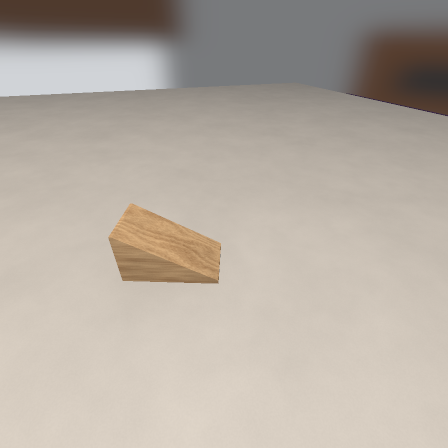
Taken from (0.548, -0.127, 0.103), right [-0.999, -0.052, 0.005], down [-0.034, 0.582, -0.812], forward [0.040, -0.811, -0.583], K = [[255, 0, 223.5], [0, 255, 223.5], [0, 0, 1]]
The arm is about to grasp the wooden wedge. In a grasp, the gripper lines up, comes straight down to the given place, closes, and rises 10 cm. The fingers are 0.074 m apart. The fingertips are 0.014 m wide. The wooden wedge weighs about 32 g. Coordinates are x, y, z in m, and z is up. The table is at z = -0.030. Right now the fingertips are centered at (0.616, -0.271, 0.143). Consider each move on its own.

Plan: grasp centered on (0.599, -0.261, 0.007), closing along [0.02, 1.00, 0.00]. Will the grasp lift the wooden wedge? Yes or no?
No

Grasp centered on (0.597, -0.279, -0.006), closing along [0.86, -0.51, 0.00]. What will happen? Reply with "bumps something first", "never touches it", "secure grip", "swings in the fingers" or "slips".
slips

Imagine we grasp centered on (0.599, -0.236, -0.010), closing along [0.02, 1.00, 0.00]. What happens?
A finger hits the wooden wedge on the way in.

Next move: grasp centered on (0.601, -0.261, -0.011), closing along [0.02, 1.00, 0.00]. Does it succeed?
Yes

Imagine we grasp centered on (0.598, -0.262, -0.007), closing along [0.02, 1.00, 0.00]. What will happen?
It's held firmly, and lifts cleanly.

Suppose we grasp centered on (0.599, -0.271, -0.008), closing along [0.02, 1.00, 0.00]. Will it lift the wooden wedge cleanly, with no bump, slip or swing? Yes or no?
Yes

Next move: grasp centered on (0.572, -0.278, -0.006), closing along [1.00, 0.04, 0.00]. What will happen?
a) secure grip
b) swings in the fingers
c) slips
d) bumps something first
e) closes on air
d

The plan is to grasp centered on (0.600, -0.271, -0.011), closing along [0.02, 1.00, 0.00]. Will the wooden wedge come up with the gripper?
Yes.

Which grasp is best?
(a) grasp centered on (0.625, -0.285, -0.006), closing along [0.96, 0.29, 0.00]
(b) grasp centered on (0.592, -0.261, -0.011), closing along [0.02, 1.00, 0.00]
(b)
